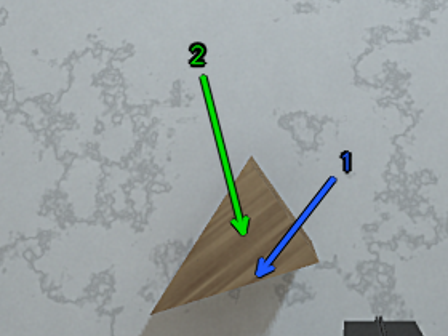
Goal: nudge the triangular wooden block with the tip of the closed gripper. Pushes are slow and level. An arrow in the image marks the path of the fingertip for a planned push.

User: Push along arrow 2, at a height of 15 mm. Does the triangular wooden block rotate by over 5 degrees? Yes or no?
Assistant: Yes
